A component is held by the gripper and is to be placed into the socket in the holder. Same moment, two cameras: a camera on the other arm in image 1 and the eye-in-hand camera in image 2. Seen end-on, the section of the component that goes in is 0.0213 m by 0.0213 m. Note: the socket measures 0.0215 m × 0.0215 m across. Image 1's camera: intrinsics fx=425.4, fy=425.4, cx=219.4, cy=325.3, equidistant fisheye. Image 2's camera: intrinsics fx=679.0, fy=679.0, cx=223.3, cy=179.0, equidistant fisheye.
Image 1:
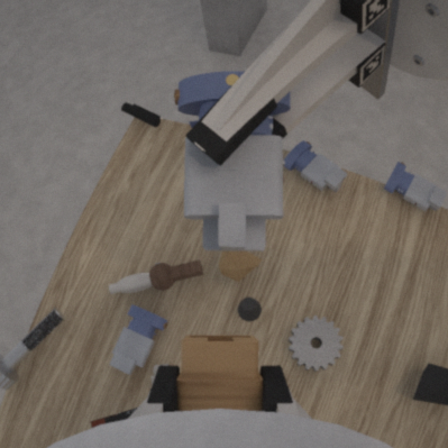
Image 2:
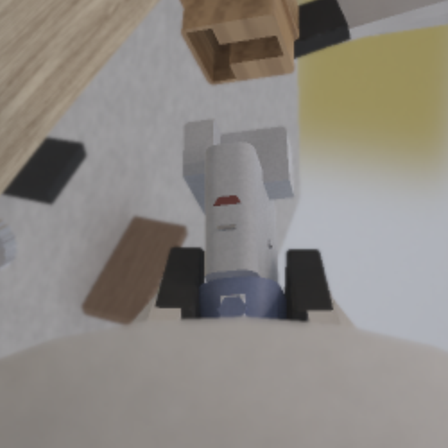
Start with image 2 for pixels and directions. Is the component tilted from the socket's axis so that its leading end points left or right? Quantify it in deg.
3° left
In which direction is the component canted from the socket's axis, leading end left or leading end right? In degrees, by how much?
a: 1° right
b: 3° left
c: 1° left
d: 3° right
b
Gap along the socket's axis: 29.7 mm
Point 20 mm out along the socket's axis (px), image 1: [219, 278]
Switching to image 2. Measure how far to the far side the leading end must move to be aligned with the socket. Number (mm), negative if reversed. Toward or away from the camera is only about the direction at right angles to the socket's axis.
5.0
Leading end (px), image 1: [233, 249]
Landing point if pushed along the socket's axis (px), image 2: [244, 39]
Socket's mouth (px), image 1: [219, 338]
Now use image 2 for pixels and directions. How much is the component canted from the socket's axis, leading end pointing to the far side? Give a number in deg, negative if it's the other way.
1
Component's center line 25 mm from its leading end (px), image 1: [233, 175]
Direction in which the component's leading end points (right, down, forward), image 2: [-0.01, -0.87, 0.49]
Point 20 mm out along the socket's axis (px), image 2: [237, 117]
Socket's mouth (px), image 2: [239, 52]
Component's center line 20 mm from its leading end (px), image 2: [243, 220]
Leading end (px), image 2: [242, 140]
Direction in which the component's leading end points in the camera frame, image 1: [-0.01, 0.99, 0.11]
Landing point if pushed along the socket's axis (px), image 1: [233, 338]
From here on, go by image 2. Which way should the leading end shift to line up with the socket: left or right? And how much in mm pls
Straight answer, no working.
1.3 mm left
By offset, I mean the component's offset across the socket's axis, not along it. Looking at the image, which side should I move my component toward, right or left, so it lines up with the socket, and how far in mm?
Left, 1.3 mm
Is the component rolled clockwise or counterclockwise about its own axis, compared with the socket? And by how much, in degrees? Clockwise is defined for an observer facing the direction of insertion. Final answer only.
4° clockwise
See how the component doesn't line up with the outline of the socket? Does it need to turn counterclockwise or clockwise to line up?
counterclockwise
